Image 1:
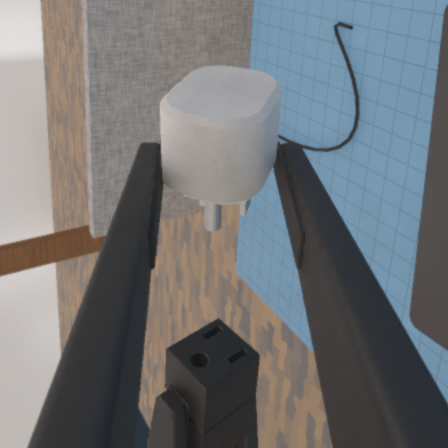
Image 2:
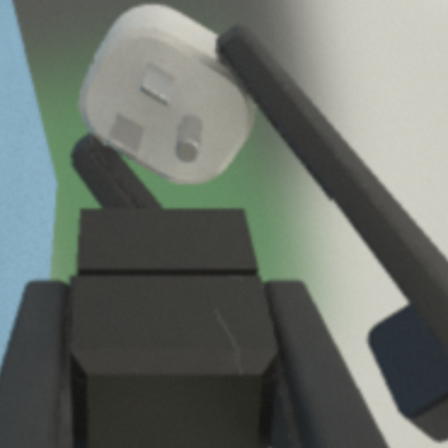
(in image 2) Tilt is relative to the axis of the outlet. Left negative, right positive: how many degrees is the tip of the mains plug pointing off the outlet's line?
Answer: -5°

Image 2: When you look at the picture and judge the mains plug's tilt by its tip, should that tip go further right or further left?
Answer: The tip should go further right.

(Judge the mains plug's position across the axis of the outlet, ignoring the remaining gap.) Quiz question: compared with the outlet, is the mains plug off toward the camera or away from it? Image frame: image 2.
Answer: Away from it

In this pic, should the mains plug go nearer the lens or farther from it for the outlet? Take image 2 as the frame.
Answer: Nearer

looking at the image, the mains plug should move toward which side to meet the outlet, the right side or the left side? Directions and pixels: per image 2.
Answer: the left side

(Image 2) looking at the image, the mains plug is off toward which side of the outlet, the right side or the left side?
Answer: the right side

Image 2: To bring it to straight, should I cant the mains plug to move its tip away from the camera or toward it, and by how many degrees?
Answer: Tip away from the camera, 4°

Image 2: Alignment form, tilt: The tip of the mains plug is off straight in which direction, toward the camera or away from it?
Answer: The tip is off straight by 4° toward the camera.
